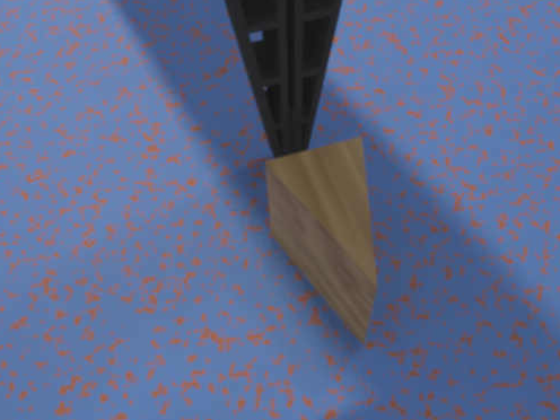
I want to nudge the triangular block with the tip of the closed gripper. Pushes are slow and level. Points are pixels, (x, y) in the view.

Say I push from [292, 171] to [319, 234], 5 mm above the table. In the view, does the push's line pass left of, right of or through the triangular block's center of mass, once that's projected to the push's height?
Through it

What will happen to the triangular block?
It slides along with almost no turn.
